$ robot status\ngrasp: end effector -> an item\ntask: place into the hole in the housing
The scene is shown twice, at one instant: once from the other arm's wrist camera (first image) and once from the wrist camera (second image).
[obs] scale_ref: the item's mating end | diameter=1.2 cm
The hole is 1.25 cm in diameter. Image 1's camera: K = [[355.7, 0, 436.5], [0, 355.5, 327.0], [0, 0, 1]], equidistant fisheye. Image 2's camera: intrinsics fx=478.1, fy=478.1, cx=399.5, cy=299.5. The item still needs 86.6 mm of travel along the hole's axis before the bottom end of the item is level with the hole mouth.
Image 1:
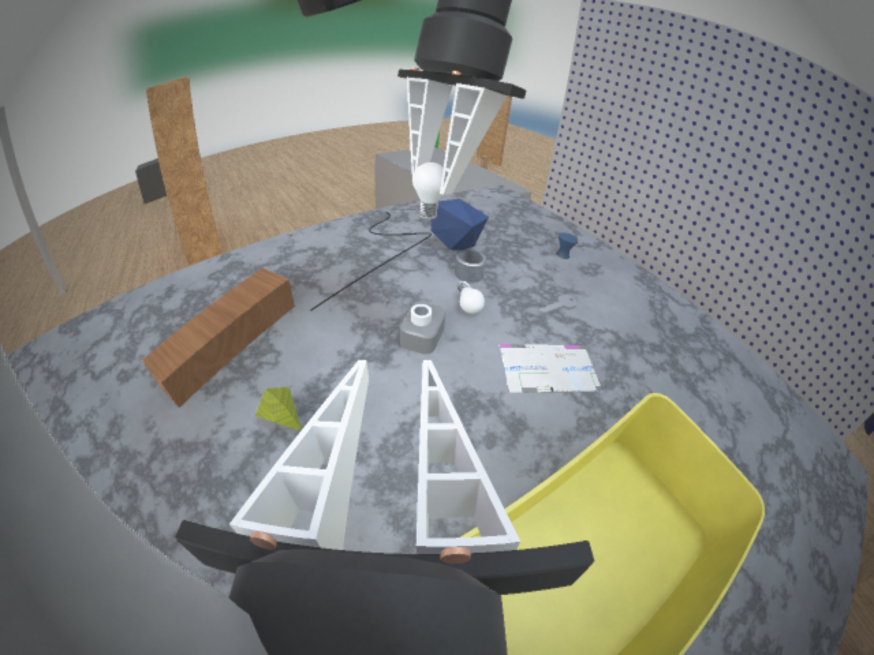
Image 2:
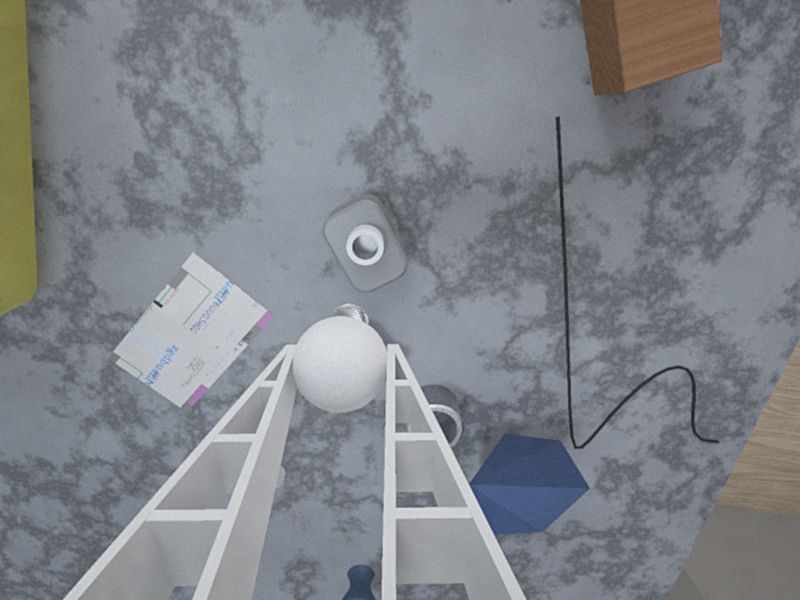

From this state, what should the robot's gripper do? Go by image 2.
It's lined up and straight, so guide it straight in.
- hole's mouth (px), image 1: (421, 310)
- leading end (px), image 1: (428, 215)
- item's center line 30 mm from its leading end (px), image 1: (431, 174)
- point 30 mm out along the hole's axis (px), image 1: (423, 281)
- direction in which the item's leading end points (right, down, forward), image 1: [-0.08, 0.73, 0.68]
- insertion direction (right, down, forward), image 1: [-0.08, 0.73, 0.68]
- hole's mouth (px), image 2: (365, 247)
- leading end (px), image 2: (349, 321)
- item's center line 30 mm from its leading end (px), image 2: (339, 371)
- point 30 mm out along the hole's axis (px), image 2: (361, 266)
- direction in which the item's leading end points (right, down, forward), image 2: [-0.02, -0.36, 0.93]
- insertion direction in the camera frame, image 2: [-0.01, -0.36, 0.93]
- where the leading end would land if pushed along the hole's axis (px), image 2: (365, 247)
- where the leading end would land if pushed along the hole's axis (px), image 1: (421, 310)
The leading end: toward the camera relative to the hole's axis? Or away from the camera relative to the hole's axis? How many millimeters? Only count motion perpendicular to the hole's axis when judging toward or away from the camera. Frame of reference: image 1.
0 mm
